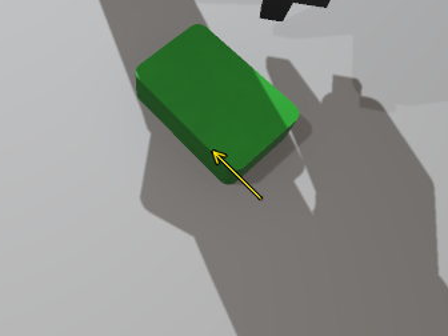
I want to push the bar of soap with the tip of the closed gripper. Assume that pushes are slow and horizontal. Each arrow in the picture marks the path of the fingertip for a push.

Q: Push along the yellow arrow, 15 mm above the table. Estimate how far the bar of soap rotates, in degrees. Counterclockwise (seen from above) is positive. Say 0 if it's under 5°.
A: -16
